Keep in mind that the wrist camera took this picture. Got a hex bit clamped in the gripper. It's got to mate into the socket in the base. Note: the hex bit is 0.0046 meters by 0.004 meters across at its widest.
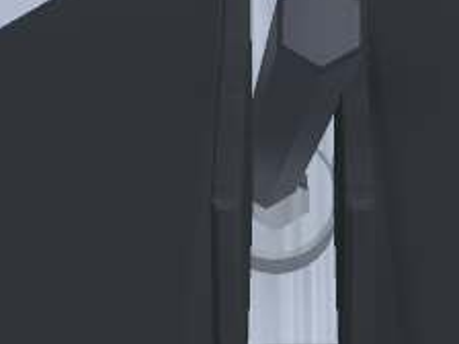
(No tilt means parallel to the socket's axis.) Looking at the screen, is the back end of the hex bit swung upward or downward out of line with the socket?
downward

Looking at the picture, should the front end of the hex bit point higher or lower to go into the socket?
lower

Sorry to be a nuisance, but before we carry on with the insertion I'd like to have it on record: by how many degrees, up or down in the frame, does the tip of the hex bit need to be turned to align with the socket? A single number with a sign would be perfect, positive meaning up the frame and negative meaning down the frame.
-5°

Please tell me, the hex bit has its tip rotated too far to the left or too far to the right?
Too far to the left.

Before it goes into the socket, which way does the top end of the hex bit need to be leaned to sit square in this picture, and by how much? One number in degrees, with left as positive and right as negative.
3°

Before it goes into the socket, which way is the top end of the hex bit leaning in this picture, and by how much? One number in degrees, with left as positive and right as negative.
-3°
